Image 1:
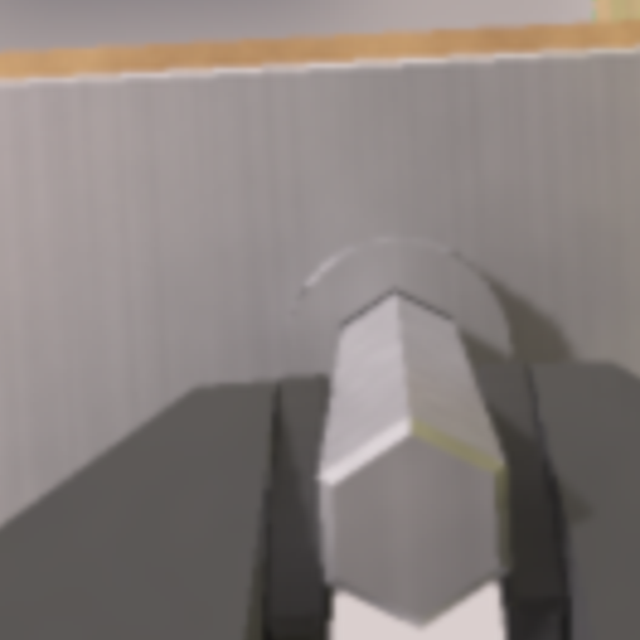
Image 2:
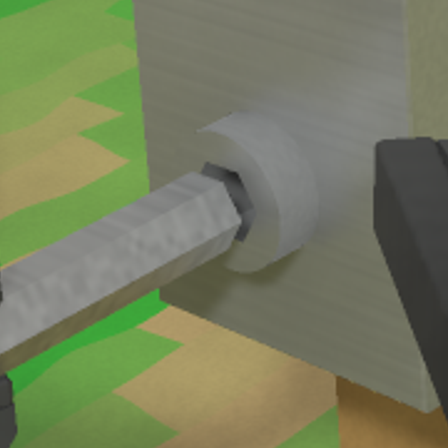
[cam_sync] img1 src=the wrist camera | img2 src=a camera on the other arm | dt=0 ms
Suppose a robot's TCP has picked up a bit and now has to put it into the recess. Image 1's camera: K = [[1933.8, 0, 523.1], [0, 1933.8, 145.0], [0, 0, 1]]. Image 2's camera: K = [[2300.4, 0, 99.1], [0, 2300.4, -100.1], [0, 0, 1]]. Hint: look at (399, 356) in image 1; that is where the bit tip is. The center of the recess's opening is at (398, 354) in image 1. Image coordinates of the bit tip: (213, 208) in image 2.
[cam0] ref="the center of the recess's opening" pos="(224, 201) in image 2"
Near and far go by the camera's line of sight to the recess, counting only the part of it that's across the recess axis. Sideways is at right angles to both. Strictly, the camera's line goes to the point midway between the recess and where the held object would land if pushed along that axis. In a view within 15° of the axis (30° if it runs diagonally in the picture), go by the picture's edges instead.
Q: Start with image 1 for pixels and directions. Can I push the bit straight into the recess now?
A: Yes. It's lined up and straight, so push it straight in.
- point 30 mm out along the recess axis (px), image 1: (403, 439)
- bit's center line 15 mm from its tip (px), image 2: (90, 274)
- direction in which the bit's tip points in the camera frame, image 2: [0.72, -0.29, 0.63]
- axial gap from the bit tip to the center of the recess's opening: 1.4 mm
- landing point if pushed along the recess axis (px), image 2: (225, 202)
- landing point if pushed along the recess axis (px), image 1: (399, 353)

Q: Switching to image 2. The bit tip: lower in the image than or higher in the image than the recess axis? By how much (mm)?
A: 0.1 mm lower
